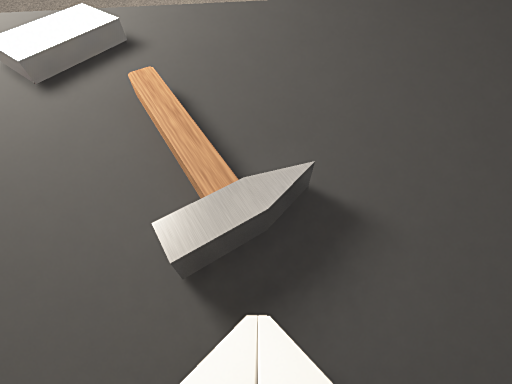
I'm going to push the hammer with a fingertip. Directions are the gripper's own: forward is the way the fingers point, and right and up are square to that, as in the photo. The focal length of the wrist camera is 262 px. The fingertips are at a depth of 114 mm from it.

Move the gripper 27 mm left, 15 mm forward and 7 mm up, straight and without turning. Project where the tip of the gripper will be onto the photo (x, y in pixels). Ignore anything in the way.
(202, 285)

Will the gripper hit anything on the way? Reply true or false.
false

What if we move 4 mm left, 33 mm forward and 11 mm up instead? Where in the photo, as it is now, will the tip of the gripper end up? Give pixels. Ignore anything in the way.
(251, 261)
